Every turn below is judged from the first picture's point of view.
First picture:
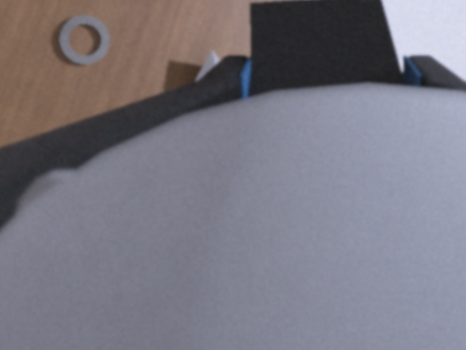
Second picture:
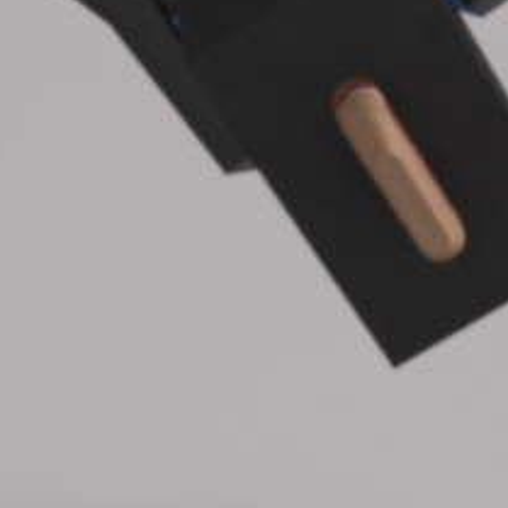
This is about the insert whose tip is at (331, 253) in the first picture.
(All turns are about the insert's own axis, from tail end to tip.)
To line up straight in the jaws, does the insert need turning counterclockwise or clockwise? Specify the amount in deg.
Clockwise, 4°
